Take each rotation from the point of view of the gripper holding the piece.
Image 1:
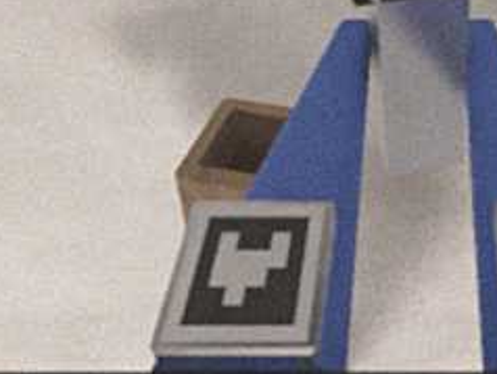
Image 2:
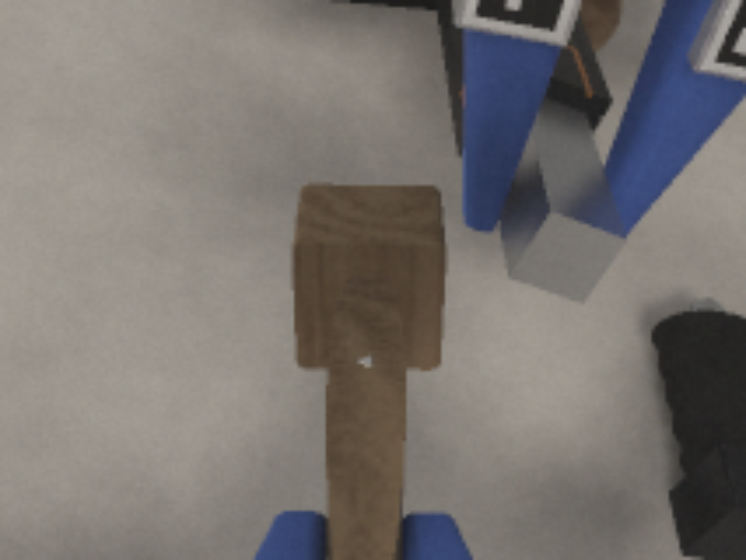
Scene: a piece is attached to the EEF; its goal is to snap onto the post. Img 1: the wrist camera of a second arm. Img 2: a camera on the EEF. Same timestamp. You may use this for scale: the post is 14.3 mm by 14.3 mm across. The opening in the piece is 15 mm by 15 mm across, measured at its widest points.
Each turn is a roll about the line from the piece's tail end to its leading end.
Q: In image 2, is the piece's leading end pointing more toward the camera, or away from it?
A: away
